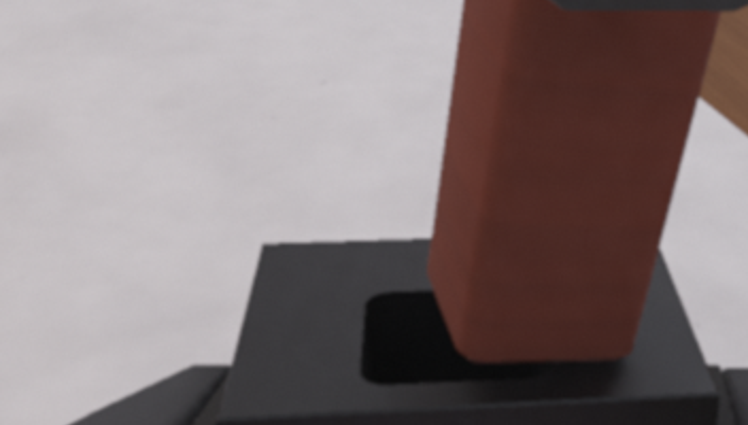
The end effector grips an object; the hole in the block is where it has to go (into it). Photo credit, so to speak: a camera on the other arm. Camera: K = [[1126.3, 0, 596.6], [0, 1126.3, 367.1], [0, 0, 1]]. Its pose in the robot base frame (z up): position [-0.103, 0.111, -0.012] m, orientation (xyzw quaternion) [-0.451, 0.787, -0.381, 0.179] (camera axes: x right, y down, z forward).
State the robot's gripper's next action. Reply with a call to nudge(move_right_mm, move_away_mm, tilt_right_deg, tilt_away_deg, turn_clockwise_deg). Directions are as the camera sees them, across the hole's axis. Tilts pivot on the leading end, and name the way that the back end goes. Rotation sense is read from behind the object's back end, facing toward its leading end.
nudge(-6.2, 0.3, -10, 2, 11)
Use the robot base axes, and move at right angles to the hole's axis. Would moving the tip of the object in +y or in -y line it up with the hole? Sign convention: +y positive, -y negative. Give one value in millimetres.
5.4
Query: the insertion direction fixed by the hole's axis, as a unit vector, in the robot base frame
[-0.13, 0.05, -0.99]
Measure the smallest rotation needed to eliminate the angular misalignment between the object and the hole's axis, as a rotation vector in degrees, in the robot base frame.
[-7, 6, 1]
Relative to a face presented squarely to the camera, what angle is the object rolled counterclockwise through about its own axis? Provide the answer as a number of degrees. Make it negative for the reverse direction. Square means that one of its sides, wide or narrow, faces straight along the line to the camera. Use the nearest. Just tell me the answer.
22
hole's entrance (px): (454, 332)
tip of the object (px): (526, 316)
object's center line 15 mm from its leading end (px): (557, 157)
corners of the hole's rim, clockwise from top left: (365, 292), (537, 286), (554, 377), (358, 386)
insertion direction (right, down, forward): [-0.03, 0.84, 0.54]
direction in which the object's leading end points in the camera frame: [-0.20, 0.81, 0.55]
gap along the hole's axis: 1.6 mm
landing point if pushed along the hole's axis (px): (526, 333)
